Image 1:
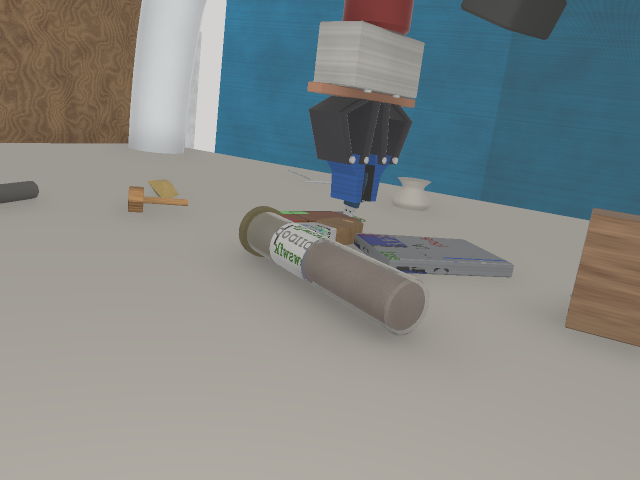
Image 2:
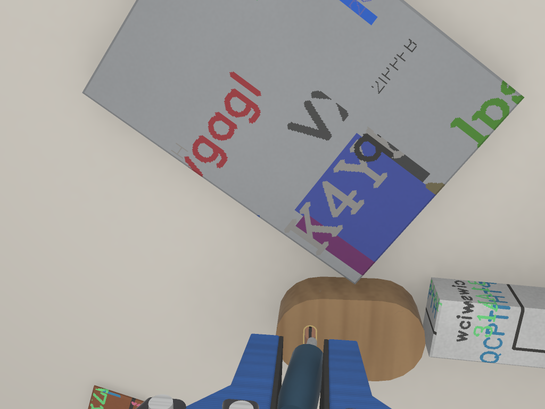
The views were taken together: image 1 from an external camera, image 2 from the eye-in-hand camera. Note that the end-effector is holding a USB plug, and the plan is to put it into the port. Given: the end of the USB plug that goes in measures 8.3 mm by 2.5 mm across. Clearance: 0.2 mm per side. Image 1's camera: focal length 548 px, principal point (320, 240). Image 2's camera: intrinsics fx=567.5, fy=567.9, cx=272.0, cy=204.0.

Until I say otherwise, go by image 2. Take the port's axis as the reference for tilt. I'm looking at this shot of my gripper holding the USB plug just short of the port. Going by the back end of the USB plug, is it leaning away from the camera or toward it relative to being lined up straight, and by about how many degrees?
Toward the camera, 7°
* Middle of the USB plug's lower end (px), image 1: (347, 215)
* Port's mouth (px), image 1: (348, 221)
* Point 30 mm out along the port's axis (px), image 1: (354, 179)
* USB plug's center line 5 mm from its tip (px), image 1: (350, 208)
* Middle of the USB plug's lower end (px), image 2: (311, 351)
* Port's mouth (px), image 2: (309, 340)
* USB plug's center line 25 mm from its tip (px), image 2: (297, 405)
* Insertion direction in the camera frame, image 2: [0.08, -0.35, 0.93]
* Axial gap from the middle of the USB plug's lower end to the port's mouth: 4.1 mm
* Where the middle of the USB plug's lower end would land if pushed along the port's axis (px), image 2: (311, 342)
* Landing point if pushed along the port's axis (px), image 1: (347, 221)
